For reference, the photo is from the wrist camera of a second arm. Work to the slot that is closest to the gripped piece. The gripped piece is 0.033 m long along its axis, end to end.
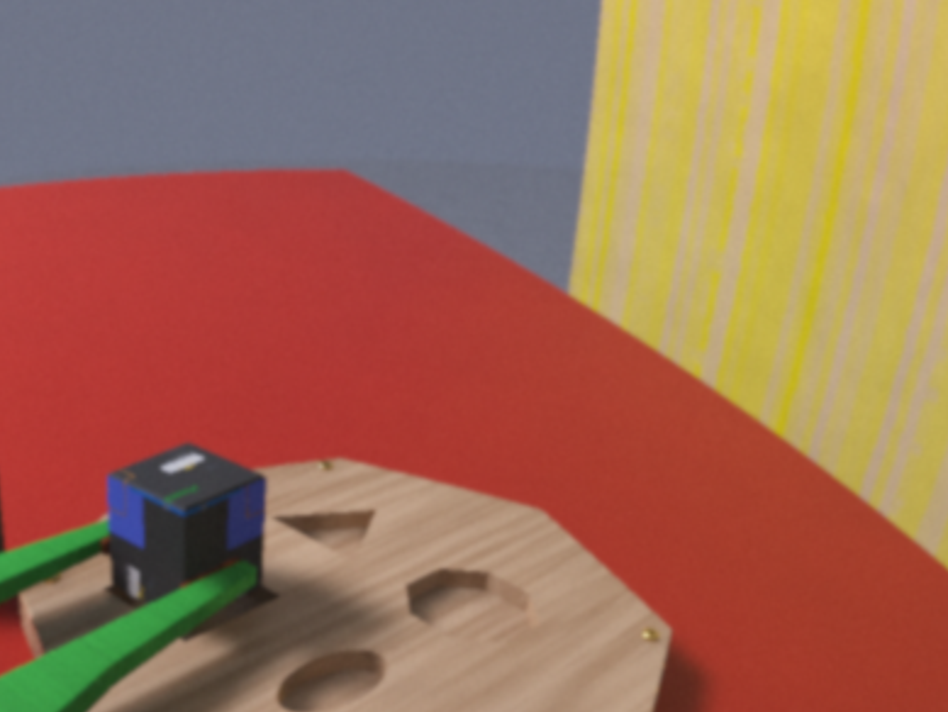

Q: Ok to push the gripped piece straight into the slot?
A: Not yet. Twist the gripped piece 3° clockwise, as seen from its top. Then guide it straight in.
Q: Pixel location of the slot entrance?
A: (191, 591)
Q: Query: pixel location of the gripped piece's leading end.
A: (186, 586)
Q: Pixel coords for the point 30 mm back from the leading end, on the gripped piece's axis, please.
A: (186, 483)
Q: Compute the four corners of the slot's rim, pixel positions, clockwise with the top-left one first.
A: (102, 588), (197, 547), (281, 596), (185, 642)
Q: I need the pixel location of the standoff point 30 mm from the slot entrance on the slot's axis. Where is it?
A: (192, 489)
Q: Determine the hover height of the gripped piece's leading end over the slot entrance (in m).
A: 0.0019 m
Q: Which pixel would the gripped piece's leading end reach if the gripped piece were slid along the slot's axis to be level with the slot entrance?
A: (186, 592)
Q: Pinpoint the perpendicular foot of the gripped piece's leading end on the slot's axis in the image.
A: (191, 585)
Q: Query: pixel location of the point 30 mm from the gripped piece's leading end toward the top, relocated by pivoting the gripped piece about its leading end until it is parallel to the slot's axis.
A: (186, 483)
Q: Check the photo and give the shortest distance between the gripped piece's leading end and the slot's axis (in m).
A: 0.0015 m
